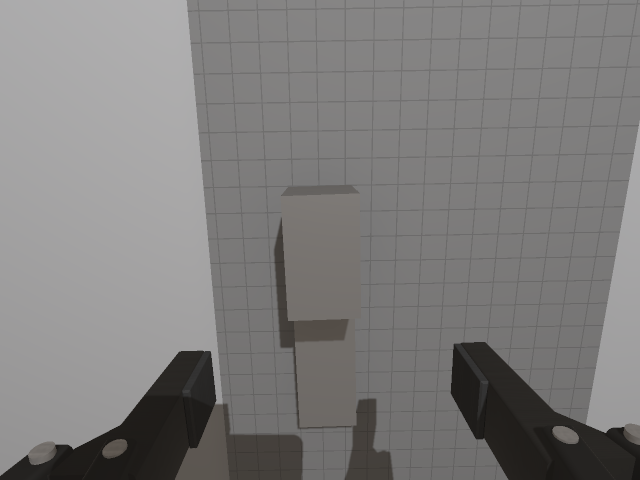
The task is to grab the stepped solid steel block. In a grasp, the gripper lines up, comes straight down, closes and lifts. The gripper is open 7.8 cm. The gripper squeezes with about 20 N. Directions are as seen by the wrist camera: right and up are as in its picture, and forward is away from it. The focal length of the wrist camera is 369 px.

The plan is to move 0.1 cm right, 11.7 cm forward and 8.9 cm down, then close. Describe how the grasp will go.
The fingers miss it, and close on air.
